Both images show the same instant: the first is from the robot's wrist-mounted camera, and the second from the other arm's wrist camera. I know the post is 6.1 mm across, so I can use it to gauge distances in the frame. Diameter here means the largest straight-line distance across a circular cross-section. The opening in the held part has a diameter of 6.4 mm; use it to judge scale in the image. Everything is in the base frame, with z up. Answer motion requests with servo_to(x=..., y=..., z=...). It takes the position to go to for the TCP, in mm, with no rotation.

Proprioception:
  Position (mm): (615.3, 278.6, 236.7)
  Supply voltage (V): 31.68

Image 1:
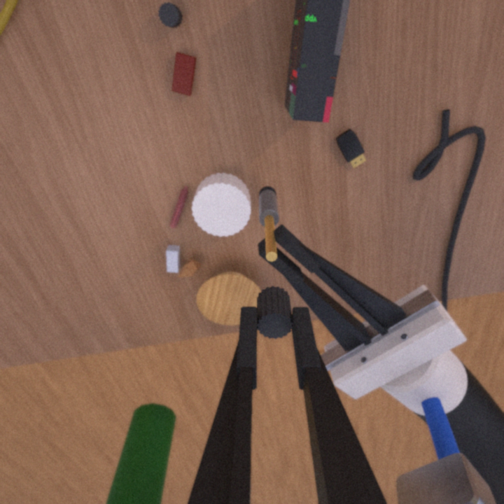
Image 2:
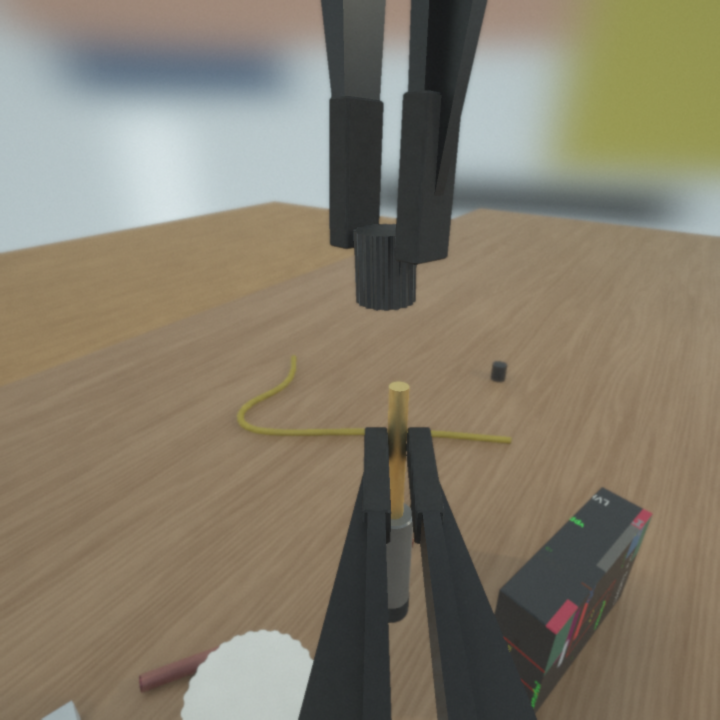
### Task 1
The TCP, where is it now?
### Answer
(615.3, 278.6, 236.7)

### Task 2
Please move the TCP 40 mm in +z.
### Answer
servo_to(x=615.3, y=278.6, z=276.7)

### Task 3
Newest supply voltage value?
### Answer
31.68 V
